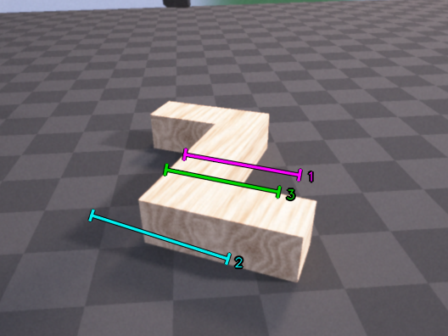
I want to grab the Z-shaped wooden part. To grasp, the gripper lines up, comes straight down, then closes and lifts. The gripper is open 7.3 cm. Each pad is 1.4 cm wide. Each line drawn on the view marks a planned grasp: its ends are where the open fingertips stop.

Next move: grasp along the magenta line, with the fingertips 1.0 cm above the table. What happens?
It's held firmly, and lifts cleanly.
